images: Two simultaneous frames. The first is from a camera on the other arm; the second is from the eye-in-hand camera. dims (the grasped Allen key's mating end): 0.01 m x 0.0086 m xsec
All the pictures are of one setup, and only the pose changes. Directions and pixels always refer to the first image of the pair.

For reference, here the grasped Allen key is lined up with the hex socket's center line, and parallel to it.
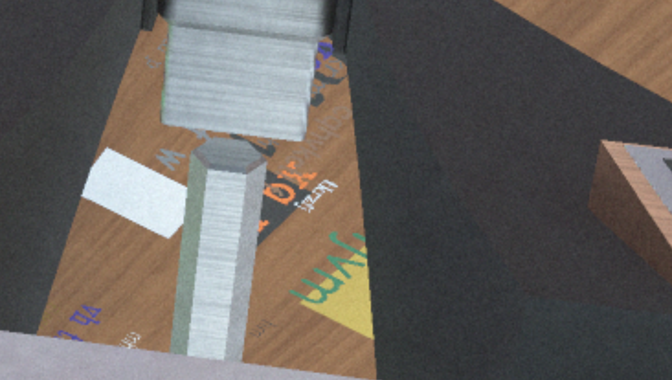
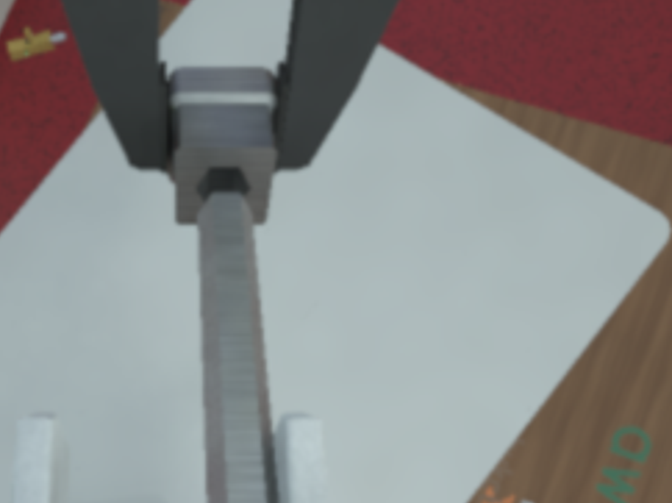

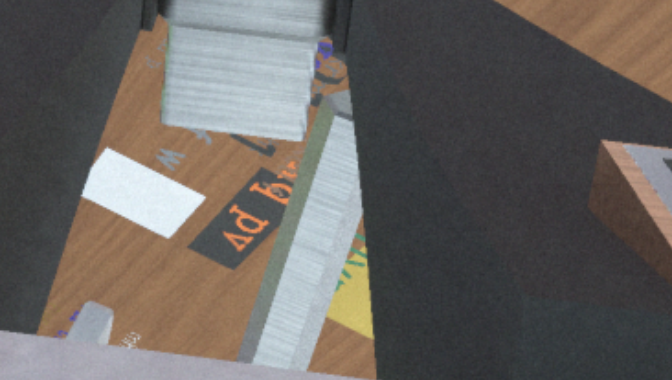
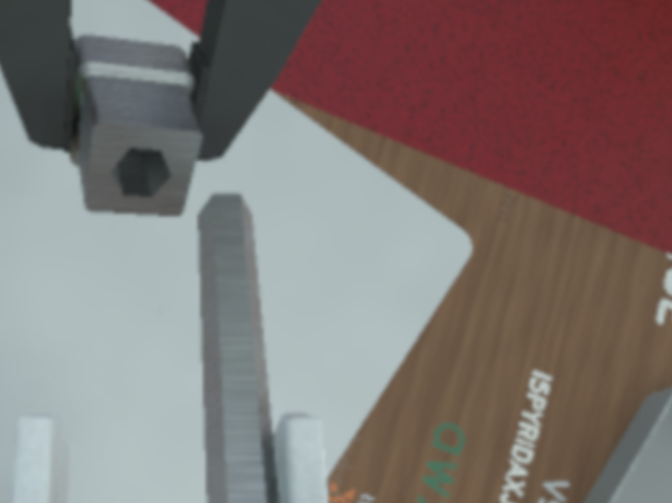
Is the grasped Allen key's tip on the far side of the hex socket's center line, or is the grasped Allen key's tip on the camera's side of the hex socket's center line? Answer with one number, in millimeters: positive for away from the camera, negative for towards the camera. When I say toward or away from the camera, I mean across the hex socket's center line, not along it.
7
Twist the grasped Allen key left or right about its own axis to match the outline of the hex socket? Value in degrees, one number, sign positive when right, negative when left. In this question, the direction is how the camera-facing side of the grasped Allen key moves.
11.3
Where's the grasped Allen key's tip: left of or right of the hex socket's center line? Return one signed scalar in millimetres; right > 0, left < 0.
16
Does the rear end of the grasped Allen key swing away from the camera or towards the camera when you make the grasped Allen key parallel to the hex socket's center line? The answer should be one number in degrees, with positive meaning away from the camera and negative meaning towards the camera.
-0.3
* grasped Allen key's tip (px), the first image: x=359, y=105
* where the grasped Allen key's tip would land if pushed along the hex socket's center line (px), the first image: x=360, y=99
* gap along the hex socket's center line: 1 mm

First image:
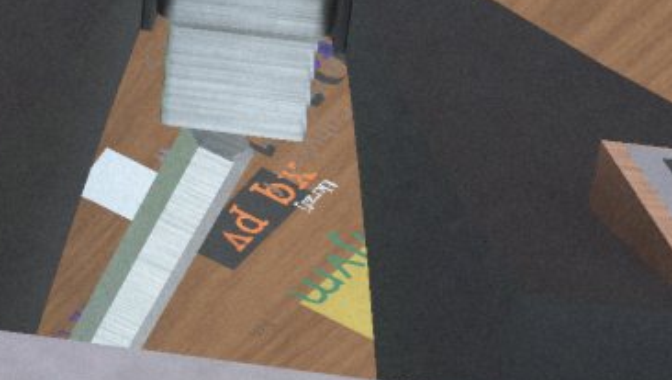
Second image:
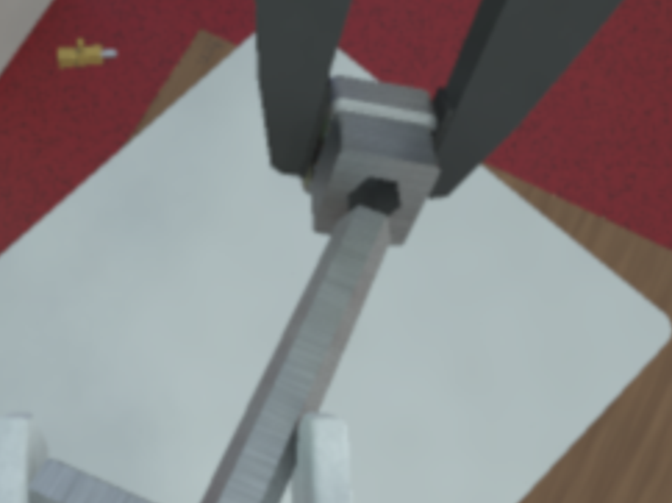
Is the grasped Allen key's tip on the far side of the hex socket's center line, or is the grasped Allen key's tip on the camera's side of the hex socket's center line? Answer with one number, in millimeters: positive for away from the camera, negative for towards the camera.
2
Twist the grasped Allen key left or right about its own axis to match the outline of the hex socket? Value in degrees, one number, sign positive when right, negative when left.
1.6
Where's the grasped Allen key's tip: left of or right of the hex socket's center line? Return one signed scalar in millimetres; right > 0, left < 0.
-1
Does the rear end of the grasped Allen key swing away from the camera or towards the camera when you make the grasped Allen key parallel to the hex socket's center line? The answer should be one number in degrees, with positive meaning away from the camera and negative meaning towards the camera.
-5.9
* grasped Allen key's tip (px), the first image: x=222, y=133
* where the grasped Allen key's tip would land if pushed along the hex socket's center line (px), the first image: x=226, y=96
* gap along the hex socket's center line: 5 mm
